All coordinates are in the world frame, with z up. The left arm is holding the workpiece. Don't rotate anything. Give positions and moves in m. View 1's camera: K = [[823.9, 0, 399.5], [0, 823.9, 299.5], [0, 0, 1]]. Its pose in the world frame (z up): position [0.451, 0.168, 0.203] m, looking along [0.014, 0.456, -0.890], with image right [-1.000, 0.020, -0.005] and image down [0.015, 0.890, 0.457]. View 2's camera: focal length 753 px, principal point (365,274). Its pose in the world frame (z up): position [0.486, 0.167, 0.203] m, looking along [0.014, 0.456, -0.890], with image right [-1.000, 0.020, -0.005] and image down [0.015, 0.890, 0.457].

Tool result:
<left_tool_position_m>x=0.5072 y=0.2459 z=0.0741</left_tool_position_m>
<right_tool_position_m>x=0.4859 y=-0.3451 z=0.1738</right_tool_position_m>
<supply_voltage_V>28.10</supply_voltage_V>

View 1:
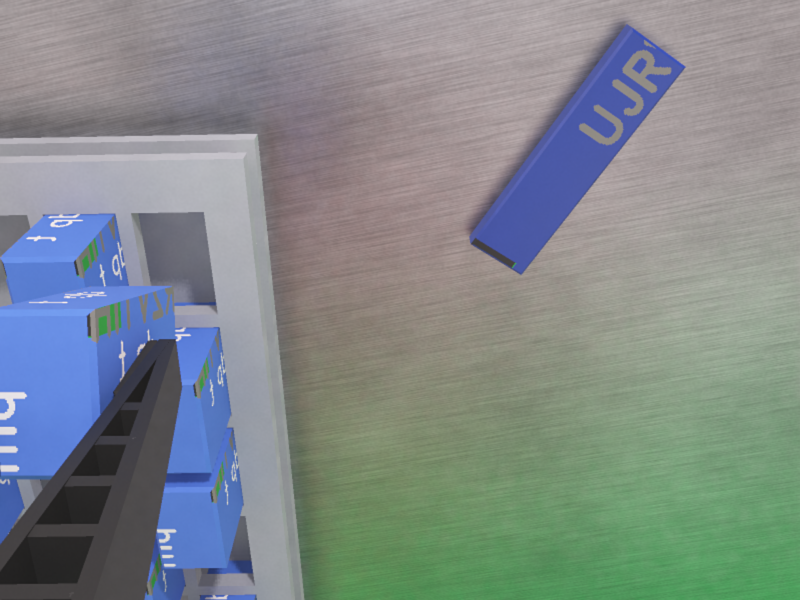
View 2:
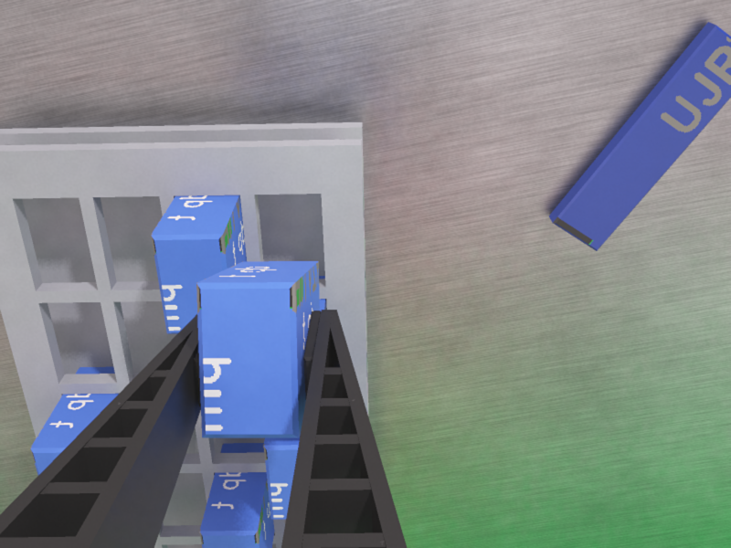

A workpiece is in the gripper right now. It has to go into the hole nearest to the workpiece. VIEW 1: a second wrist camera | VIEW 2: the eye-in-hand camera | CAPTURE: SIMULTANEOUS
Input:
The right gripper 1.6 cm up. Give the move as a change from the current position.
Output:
x=0.0000 y=0.0000 z=0.0160
